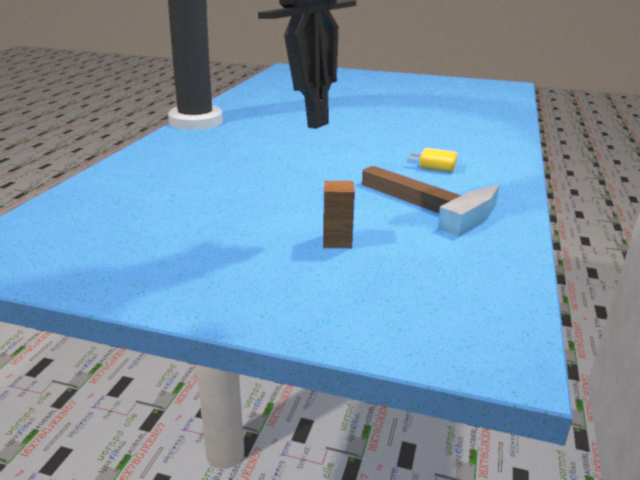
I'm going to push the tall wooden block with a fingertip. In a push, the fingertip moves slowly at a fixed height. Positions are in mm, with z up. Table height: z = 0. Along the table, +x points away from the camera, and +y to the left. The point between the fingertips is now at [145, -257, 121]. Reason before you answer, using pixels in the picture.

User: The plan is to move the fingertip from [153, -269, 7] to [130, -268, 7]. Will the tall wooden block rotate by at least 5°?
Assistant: Center of mass: [338, 214]
Path: [327, 222] to [326, 232]
Looking along the push, its line passes 12 mm right of the center of mass.
Pushing on the right turns it counterclockwise.
Answer: Yes.
